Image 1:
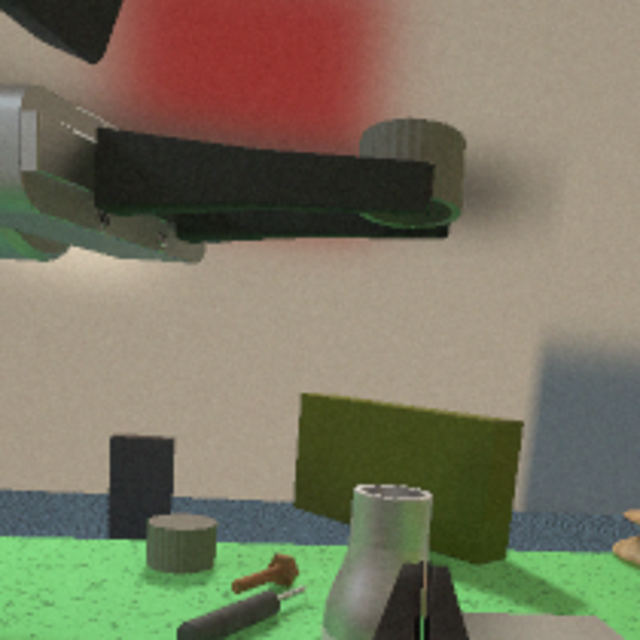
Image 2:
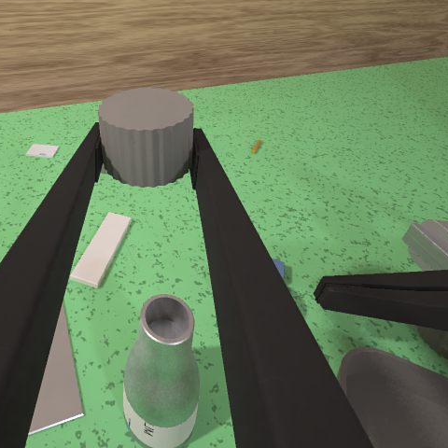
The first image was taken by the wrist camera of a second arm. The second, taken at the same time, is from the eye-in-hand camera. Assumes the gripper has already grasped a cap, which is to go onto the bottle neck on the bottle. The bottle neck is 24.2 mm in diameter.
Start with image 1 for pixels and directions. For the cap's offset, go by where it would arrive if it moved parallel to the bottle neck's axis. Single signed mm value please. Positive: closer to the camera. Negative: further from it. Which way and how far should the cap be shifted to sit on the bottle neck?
13.6
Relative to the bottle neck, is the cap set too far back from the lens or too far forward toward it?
Too far back from the lens, 13.6 mm.
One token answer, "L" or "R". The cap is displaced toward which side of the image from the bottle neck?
L
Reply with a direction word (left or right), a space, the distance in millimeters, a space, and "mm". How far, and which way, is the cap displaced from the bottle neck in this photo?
left 3.0 mm
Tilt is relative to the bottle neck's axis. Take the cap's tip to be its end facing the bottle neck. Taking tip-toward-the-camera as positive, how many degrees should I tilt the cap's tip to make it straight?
-6 degrees
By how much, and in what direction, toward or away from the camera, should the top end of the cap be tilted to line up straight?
6° toward the camera
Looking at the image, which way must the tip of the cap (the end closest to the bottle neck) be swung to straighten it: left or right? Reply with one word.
left
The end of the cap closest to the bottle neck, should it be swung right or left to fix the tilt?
It should be swung left.
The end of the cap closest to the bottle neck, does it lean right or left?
It leans right.
